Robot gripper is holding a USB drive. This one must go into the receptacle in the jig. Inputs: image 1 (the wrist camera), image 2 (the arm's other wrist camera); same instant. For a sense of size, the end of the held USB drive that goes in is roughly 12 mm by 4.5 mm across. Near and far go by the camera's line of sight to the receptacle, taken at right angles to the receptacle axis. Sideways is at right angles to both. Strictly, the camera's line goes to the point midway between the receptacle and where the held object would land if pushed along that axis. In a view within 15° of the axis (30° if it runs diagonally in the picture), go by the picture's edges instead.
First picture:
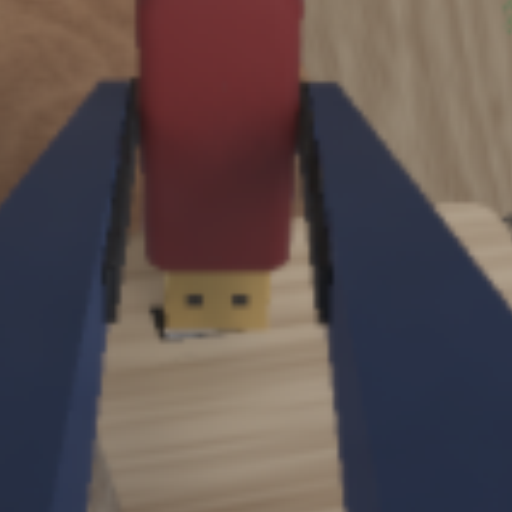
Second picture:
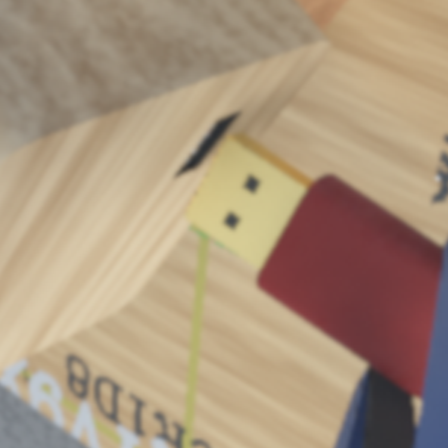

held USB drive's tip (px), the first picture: (217,318)
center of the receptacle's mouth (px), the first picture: (202,319)
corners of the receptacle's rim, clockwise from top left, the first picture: (148,307), (242,296), (255,330), (160,342)
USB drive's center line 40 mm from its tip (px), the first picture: (218,54)
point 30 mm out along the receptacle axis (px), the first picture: (281,165)
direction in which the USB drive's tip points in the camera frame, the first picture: [-0.01, 0.81, 0.59]
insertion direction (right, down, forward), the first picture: [-0.30, 0.71, 0.64]
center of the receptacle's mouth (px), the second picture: (206,144)
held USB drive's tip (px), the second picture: (211,173)
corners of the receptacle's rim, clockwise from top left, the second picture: (215,119), (243,109), (198,168), (171,179)
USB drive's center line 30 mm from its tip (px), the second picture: (415,312)
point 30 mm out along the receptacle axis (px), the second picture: (354,338)
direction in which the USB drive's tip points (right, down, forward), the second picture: [-0.83, -0.55, 0.10]
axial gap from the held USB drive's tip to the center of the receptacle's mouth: 4 mm
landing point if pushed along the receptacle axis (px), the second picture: (193,150)
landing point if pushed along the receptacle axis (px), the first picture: (208,334)
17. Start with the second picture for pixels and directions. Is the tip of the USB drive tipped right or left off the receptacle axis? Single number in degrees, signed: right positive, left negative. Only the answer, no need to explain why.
-18
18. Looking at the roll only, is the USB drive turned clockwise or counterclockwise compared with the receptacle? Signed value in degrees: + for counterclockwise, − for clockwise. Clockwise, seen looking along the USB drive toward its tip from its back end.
-20
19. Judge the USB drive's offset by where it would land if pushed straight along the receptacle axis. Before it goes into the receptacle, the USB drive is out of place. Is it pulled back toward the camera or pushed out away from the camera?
Pulled back
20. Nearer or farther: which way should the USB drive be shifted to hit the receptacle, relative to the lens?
Farther
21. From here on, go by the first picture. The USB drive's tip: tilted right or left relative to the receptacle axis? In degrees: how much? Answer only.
right, 18°
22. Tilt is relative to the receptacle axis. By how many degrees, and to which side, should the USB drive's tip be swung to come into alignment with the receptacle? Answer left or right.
18 degrees, left
